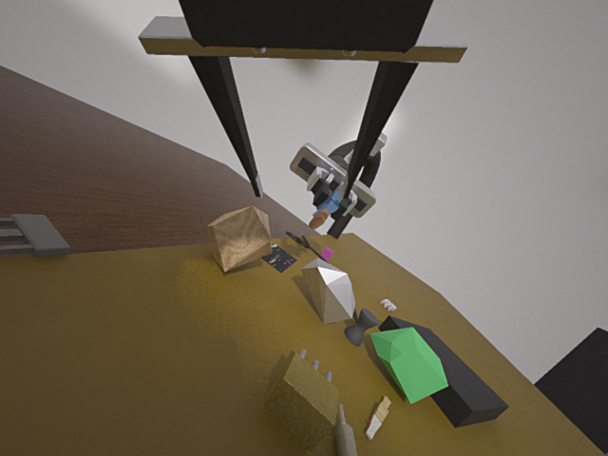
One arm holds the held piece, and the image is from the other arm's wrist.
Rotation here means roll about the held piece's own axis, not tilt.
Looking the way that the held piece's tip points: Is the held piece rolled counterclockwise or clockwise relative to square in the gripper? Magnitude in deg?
Counterclockwise, 13°
